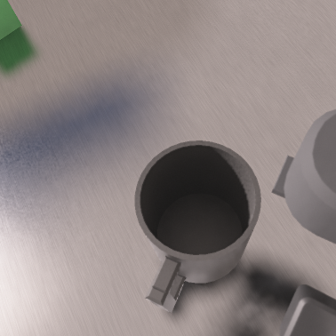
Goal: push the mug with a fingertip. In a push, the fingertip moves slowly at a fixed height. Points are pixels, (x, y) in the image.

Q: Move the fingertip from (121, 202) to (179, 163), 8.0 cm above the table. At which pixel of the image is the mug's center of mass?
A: (195, 228)

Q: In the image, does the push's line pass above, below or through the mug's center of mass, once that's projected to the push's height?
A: Above it

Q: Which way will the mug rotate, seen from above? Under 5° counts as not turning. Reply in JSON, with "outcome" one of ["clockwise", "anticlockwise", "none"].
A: {"outcome": "clockwise"}
